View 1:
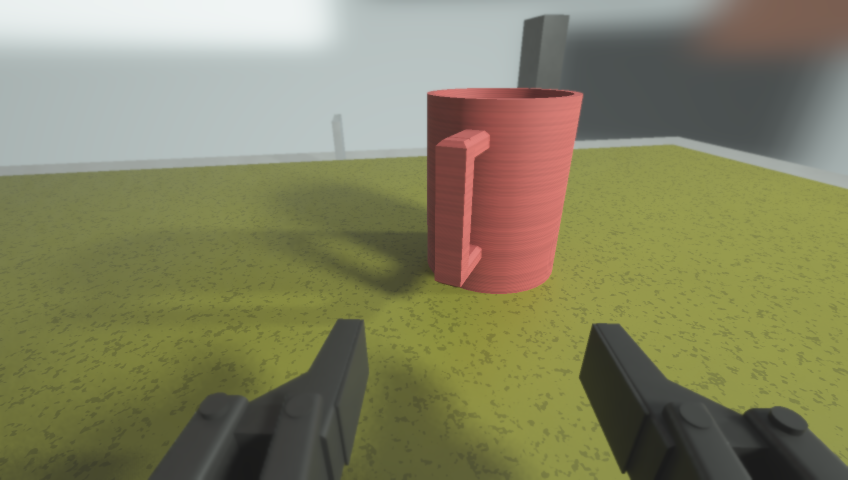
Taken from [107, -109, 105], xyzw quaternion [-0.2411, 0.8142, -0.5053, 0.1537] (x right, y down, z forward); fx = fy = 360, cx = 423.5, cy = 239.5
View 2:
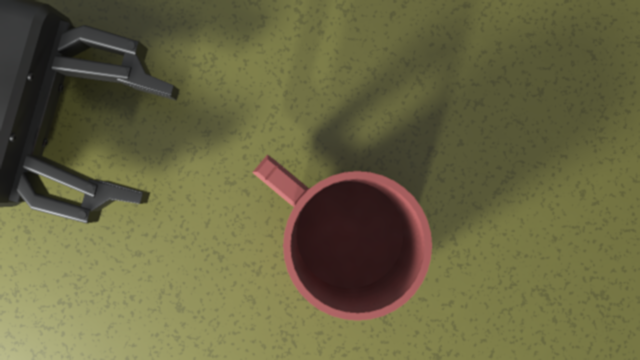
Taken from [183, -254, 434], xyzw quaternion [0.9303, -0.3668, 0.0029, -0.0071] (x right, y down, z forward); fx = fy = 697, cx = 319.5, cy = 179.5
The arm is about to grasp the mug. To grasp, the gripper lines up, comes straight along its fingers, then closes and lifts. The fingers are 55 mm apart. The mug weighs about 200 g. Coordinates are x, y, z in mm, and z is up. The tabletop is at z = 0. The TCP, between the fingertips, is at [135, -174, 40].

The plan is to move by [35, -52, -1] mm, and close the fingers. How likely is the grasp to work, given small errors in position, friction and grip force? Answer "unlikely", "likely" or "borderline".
borderline

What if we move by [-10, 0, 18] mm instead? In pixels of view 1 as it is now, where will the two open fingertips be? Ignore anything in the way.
[393, 301] and [648, 305]

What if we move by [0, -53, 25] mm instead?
[466, 195] and [633, 195]

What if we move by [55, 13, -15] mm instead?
[214, 341] and [383, 344]

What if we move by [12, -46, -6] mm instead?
[426, 274] and [575, 276]

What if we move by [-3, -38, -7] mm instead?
[449, 297] and [614, 300]

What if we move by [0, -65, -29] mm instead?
[473, 308] and [604, 310]

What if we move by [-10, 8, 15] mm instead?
[369, 334] and [640, 339]
